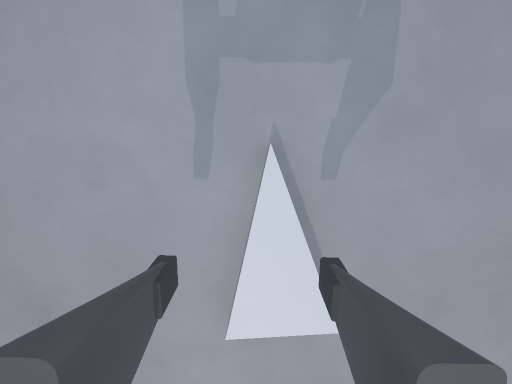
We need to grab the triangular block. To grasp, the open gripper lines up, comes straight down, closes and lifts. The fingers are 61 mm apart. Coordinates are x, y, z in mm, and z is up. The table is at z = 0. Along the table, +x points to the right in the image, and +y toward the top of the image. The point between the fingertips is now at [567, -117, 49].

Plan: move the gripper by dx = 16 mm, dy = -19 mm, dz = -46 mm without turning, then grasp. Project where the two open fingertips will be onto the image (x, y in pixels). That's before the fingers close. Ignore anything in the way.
[227, 262] and [328, 264]

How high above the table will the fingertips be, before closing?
2 mm

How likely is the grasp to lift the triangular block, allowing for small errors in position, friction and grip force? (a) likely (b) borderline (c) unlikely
a

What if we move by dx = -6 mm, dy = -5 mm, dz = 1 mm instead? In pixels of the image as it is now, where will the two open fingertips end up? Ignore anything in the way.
[164, 283] and [305, 285]

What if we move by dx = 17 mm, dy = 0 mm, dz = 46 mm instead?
[195, 351] and [417, 355]

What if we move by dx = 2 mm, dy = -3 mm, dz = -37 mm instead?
[199, 243] and [308, 245]

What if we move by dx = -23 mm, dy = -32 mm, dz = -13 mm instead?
[142, 316] and [264, 317]

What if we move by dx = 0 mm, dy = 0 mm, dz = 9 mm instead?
[171, 281] and [323, 283]

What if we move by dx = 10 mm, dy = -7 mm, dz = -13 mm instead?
[206, 270] and [333, 272]
